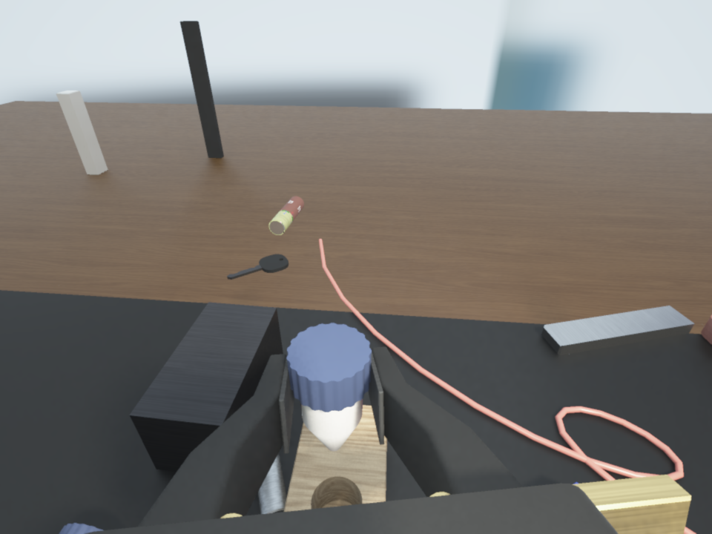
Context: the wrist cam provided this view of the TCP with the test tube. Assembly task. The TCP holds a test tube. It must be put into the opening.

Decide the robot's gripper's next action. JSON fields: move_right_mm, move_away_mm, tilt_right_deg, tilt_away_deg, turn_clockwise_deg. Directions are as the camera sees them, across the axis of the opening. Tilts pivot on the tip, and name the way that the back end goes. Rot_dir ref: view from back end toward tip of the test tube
{"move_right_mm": -0.3, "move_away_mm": -0.3, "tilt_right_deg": 0, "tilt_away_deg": -2, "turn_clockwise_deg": 0}
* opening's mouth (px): (336, 501)
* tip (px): (334, 444)
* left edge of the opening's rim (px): (310, 504)
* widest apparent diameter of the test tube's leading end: 14 px
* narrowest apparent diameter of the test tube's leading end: 13 px
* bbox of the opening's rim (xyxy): [310, 476, 362, 530]
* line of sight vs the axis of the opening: 26°
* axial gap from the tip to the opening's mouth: 42 mm
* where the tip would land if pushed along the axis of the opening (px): (337, 501)
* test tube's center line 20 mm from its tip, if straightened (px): (332, 411)
